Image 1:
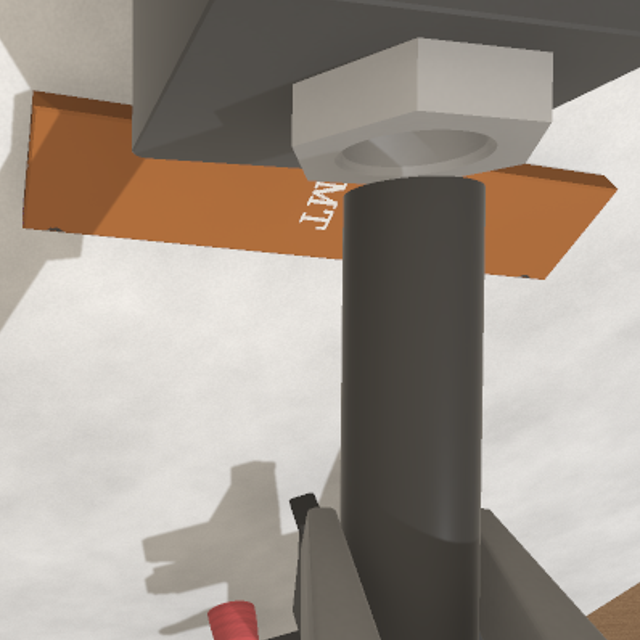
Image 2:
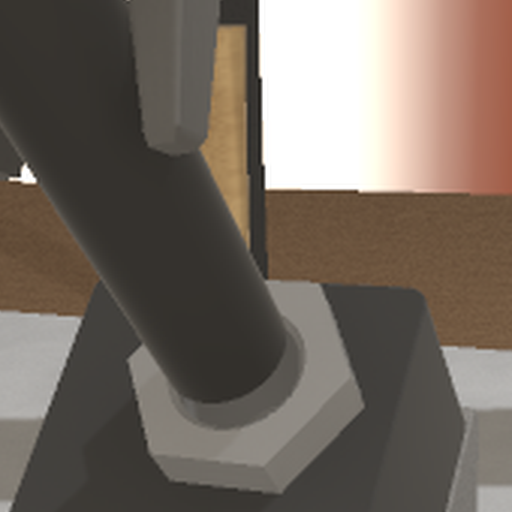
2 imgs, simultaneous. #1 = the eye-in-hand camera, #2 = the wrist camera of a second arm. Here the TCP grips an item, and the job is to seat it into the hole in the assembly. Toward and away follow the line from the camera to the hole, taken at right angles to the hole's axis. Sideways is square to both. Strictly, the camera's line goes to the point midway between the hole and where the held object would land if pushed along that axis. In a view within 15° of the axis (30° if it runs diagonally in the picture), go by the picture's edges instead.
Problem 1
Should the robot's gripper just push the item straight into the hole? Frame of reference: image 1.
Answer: Yes. It's lined up and straight, so guide it straight in.
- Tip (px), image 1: (412, 194)
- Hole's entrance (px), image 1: (413, 155)
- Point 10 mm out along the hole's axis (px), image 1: (412, 225)
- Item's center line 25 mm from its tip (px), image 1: (409, 368)
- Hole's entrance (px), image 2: (235, 367)
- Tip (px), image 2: (223, 347)
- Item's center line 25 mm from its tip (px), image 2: (164, 242)
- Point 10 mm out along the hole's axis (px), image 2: (214, 330)
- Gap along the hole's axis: 5.5 mm
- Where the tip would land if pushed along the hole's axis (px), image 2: (235, 367)
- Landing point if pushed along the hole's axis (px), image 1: (412, 155)
